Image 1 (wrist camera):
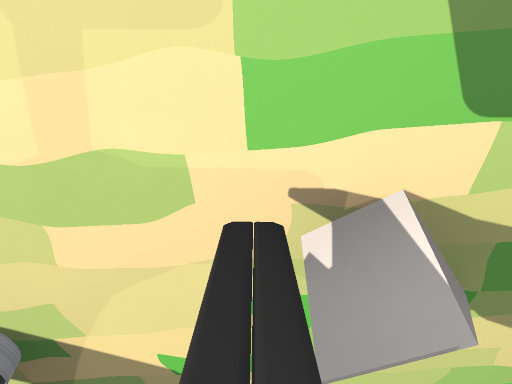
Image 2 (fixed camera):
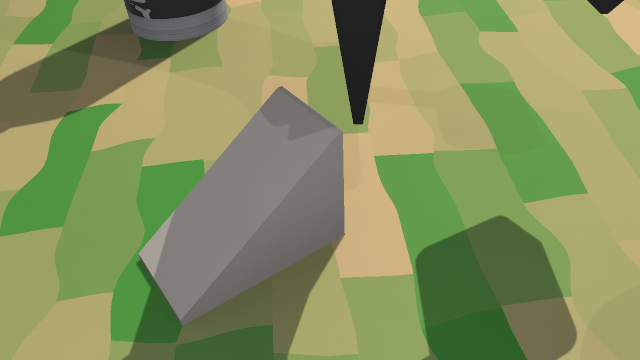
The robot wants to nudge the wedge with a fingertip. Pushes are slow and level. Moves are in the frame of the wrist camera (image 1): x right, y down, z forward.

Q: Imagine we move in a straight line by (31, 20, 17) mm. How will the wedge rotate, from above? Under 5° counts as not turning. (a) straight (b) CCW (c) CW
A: a
